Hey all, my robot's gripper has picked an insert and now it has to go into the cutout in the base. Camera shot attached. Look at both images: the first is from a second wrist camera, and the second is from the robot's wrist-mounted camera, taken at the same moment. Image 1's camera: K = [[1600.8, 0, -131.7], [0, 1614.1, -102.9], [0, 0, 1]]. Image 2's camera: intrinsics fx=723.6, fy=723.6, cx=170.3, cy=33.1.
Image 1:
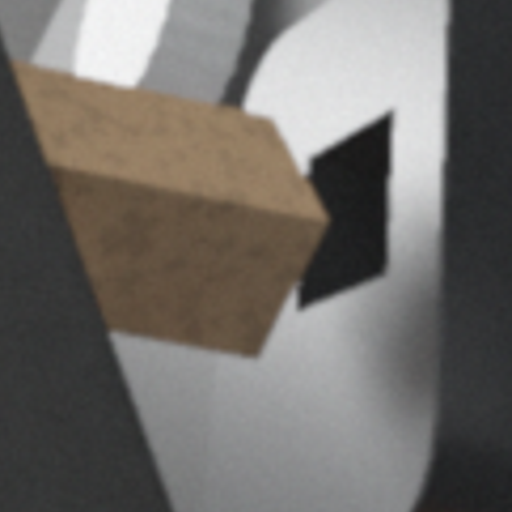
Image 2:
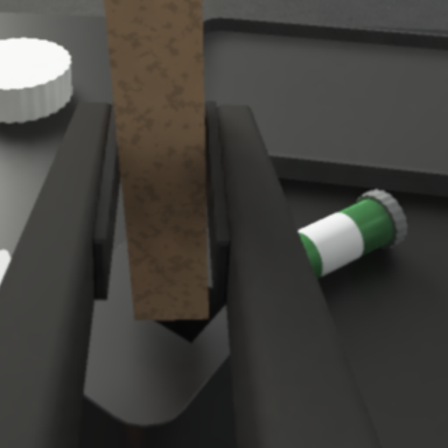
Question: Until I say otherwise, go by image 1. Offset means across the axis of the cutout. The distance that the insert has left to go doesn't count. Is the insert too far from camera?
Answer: No

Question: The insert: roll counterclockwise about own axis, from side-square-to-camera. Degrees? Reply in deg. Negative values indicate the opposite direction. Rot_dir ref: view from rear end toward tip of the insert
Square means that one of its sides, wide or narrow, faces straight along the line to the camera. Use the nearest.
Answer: -34

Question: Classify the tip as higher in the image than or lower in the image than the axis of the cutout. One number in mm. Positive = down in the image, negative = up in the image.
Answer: +4.1

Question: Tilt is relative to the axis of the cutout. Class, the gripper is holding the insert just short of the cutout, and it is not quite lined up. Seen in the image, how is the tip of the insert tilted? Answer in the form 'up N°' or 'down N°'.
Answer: up 5°

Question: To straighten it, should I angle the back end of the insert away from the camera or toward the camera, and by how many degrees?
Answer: Away from the camera, 2 degrees

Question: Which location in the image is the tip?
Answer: (266, 235)

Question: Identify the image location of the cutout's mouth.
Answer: (344, 211)

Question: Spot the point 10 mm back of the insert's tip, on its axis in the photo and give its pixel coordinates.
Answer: (162, 214)

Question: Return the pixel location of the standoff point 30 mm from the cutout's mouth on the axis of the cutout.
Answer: (40, 115)

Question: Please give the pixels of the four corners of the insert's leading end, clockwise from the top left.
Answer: (274, 117), (328, 221), (257, 360), (212, 247)

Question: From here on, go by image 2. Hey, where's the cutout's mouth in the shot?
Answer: (182, 303)

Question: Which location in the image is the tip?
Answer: (171, 289)

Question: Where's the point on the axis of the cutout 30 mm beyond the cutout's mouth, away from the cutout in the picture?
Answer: (187, 194)

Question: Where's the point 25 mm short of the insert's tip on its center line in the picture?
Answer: (166, 201)

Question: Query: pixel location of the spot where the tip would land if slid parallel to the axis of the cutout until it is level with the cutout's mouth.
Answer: (170, 315)

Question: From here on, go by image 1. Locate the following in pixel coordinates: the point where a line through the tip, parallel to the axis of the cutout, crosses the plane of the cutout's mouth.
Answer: (341, 259)
